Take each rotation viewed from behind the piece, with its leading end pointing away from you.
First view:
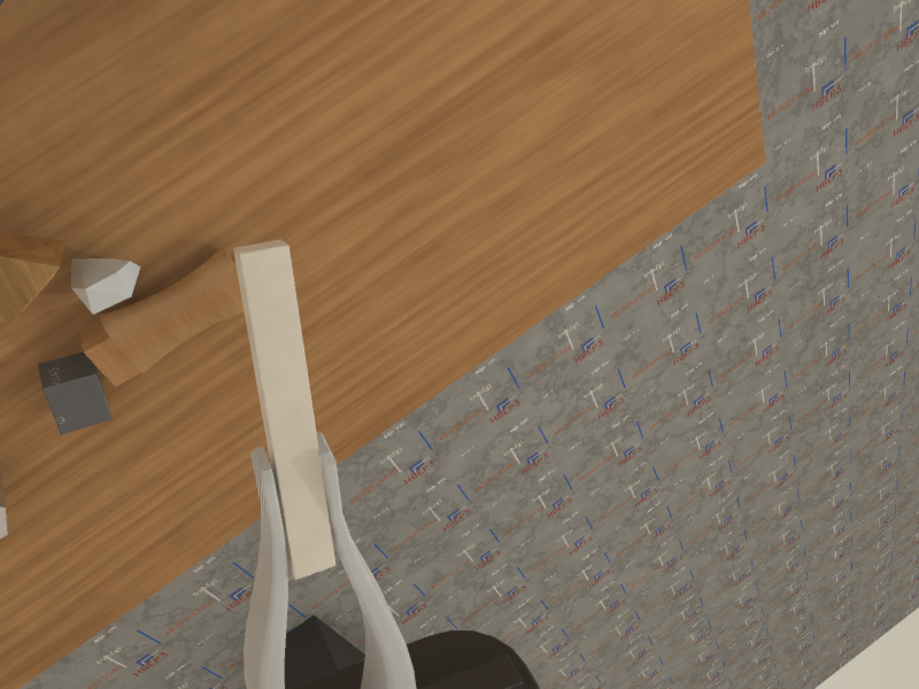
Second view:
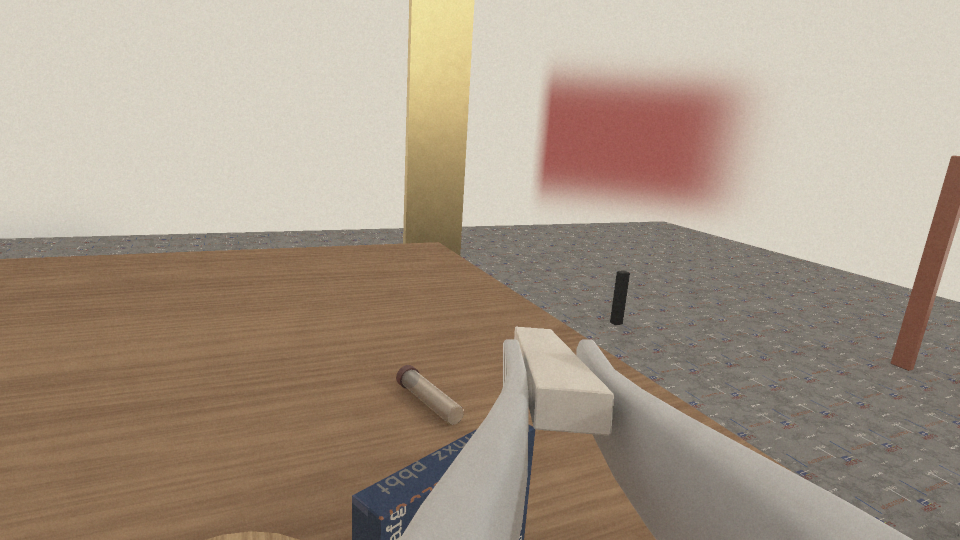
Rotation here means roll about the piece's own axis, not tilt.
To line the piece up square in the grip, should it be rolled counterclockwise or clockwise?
Counterclockwise
